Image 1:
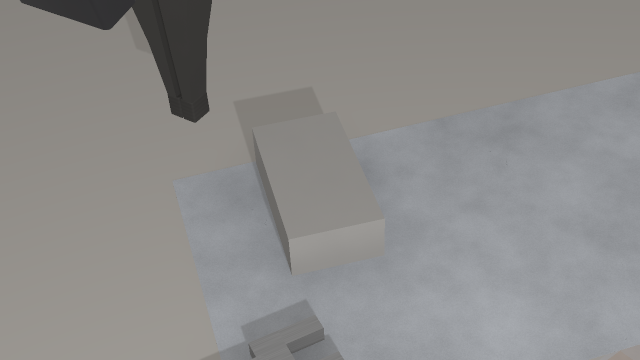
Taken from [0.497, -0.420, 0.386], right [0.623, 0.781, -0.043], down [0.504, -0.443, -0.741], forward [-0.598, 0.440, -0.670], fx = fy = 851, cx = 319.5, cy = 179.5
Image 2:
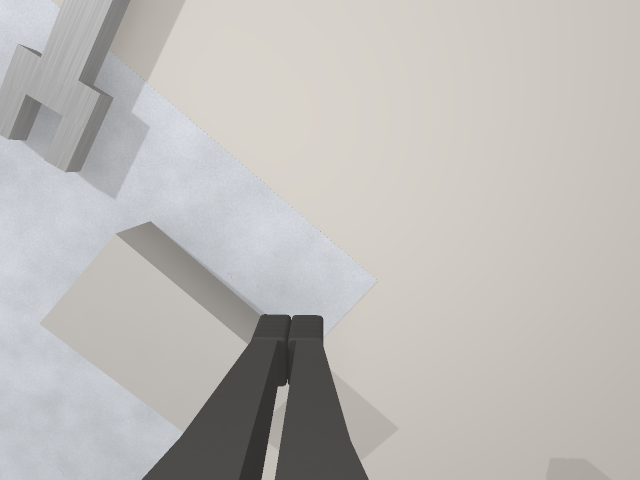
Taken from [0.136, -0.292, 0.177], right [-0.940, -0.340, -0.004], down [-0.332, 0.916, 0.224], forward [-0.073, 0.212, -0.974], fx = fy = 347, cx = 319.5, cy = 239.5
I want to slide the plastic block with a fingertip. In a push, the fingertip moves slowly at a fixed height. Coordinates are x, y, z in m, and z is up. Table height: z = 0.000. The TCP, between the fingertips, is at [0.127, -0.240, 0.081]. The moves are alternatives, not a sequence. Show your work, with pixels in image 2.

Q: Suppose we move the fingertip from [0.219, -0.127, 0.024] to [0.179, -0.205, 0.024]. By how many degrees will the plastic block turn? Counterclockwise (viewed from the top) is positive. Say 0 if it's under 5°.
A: Center of mass: [185, 339]
Path: [59, 414] to [173, 306]
Looking along the push, its line passes 0.016 m left of the center of mass.
Pushing on the left turns it clockwise.
Answer: -42

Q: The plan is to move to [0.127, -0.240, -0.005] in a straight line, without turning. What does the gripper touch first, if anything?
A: Path of the gripper's tip: [291, 336] to [304, 258]
Height above the table: 0.081 m to -0.005 m
After 0.081 m, a finger hits the table at [305, 250].
Answer: The table

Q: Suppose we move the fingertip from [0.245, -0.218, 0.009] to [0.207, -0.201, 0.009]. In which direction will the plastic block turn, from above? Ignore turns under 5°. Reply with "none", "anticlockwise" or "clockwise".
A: Center of mass: [185, 339]
Path: [63, 228] to [131, 283]
The line of the push goes through the center of mass.
That leaves almost no lever to turn it.
Answer: none

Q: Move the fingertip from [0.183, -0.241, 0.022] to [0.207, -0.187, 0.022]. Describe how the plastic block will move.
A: Center of mass: [185, 339]
Path: [187, 232] to [110, 318]
Looking along the push, its line passes 0.034 m right of the center of mass.
Pushing on the right turns it counterclockwise.
Answer: It slides, and turns counterclockwise by about 40° (seen from above).

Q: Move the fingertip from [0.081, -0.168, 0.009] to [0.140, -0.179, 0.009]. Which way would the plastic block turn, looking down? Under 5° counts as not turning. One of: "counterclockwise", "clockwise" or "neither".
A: Center of mass: [185, 339]
Path: [337, 409] to [243, 360]
The line of the push goes through the center of mass.
That leaves almost no lever to turn it.
Answer: neither

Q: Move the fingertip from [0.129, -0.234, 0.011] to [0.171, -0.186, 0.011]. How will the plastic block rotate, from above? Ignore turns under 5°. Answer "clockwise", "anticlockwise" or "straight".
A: Center of mass: [185, 339]
Path: [295, 277] to [190, 334]
The line of the push goes through the center of mass.
That leaves almost no lever to turn it.
Answer: straight
